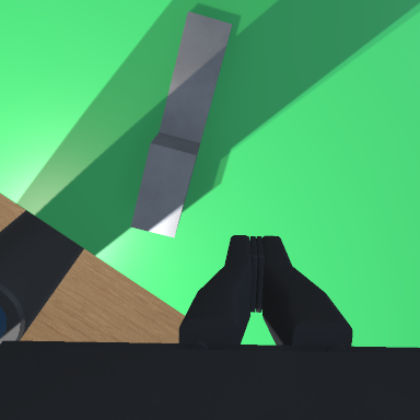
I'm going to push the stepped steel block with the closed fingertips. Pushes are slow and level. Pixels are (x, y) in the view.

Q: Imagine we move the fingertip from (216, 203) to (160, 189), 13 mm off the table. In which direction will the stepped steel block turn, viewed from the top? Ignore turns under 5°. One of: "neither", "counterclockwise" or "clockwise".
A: clockwise
